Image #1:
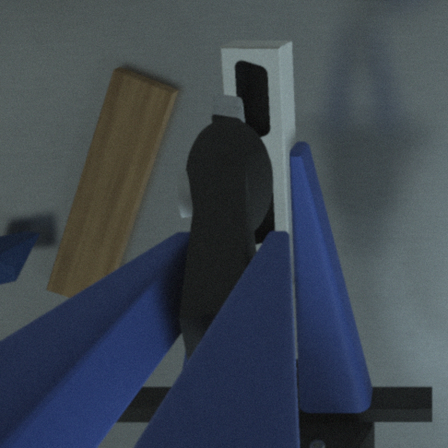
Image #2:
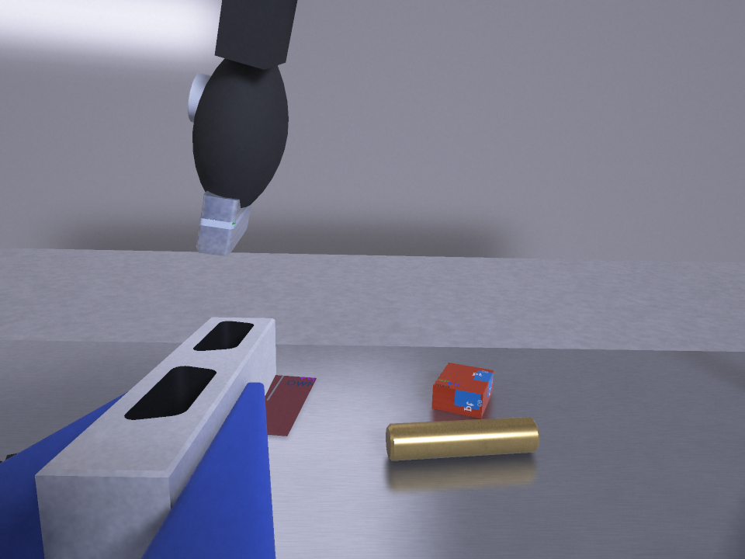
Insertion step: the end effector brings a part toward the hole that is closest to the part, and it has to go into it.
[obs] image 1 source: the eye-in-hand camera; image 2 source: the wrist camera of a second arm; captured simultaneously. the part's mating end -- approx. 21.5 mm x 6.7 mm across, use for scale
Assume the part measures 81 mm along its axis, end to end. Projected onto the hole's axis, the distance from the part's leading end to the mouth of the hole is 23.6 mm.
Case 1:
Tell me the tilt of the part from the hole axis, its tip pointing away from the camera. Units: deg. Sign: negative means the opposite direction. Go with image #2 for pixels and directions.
17.0
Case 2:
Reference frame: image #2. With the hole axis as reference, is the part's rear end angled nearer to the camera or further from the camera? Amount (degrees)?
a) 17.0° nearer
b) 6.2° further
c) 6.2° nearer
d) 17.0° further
a
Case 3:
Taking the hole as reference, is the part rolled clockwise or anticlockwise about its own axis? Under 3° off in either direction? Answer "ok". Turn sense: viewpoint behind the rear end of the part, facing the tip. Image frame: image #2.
ok
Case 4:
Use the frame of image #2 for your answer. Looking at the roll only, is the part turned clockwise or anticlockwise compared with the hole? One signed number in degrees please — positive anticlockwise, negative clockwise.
1.1
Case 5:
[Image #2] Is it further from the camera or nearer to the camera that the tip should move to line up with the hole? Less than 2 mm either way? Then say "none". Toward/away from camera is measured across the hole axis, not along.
further
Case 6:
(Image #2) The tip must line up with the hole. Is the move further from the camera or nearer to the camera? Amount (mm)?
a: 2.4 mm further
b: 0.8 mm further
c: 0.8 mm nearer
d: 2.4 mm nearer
a
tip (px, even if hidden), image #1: x=232, y=128
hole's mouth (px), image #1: x=252, y=101
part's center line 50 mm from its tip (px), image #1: x=227, y=246
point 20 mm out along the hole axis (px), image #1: x=232, y=116
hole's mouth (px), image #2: x=226, y=334
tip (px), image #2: x=224, y=238
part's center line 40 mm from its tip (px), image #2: x=254, y=57
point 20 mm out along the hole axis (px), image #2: x=223, y=253
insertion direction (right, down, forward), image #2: [-0.02, 0.98, 0.20]
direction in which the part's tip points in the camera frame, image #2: [-0.26, 0.87, 0.41]
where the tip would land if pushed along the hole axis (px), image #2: x=227, y=337
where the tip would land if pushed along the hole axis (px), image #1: x=256, y=108
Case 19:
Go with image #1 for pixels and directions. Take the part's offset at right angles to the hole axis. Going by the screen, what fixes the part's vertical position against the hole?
Bring it higher
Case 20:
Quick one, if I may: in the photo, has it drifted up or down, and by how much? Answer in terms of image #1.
Down, 2.3 mm
